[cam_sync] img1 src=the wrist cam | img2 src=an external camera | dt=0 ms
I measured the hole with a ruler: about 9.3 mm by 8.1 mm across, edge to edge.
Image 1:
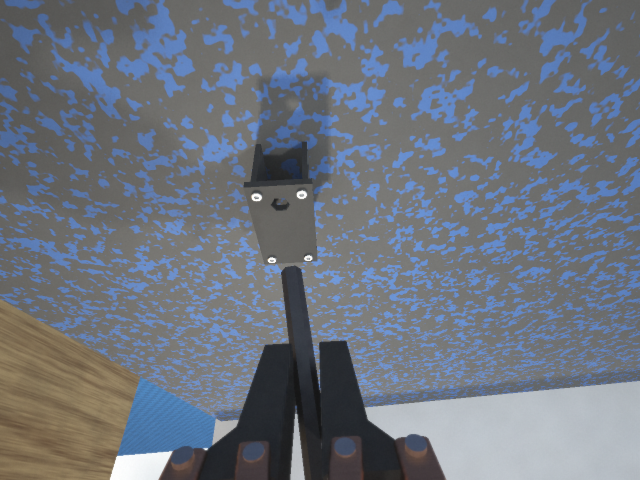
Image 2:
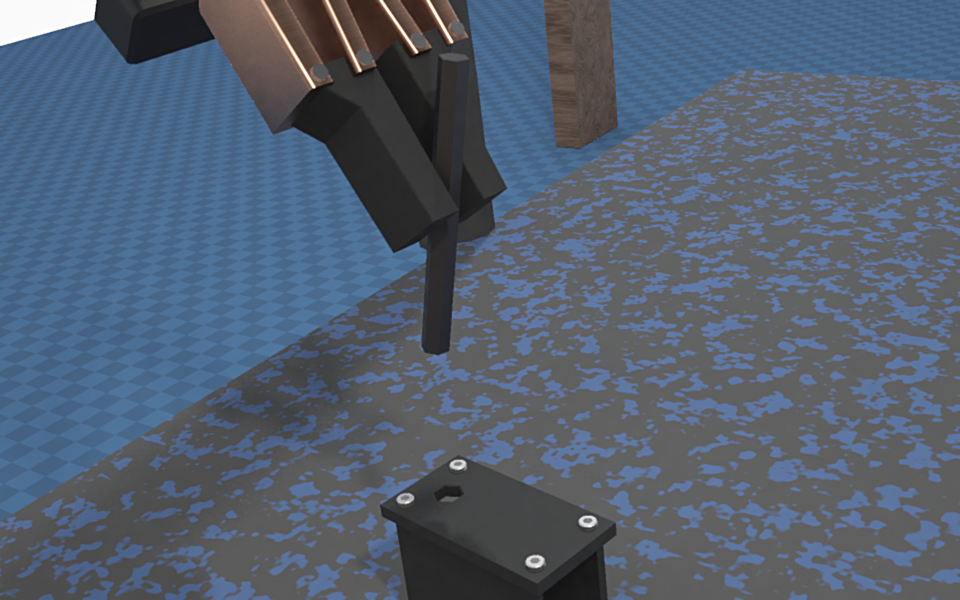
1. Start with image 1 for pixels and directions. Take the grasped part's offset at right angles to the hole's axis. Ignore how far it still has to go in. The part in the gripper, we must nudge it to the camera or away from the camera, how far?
Away from the camera, 5.2 mm.
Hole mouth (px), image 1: [280, 204]
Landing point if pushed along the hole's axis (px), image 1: [292, 197]
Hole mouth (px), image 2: [448, 492]
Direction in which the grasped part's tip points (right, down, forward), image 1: [-0.16, -0.83, 0.53]
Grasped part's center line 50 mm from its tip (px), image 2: [445, 185]
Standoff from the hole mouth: 44.3 mm
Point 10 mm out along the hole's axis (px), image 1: [279, 218]
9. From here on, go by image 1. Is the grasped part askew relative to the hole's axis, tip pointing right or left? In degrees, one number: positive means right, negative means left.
-8
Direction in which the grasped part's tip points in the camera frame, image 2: [-0.07, 0.90, 0.42]
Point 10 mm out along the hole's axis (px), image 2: [444, 464]
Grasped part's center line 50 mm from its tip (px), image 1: [308, 401]
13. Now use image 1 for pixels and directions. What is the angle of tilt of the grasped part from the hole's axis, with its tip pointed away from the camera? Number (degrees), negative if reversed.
-7
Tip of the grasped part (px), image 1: [291, 270]
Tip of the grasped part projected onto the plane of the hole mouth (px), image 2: [453, 478]
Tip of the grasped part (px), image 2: [435, 348]
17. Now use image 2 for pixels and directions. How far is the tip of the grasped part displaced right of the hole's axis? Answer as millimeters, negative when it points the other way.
2.1
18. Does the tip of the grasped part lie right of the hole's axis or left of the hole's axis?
Right
